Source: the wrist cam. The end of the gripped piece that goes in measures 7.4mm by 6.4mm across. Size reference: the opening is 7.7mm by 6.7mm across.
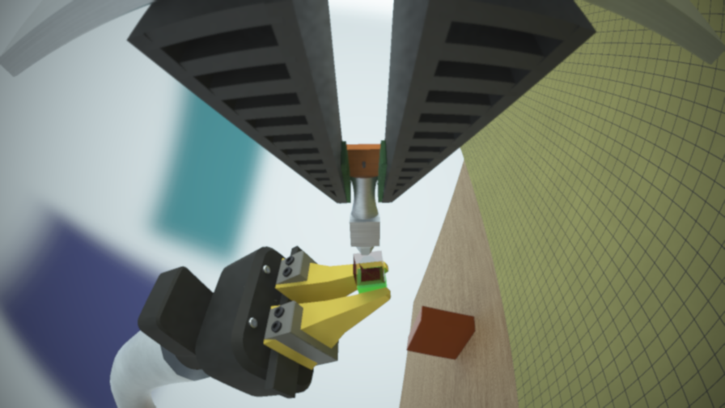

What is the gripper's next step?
Swing the gripped piece's tail end 8° left, pivoting on its tip. Then push it straight in.
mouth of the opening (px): (367, 261)
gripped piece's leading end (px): (365, 251)
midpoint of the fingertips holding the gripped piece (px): (364, 193)
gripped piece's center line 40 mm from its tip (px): (363, 164)
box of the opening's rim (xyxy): [359, 255, 375, 268]
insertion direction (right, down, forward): [0.16, 0.79, 0.60]
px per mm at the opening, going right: 2.3
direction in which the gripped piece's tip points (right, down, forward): [0.02, 0.83, 0.56]
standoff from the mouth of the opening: 6 mm
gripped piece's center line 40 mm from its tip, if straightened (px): (346, 168)
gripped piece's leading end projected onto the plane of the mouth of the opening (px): (367, 261)
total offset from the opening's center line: 0 mm
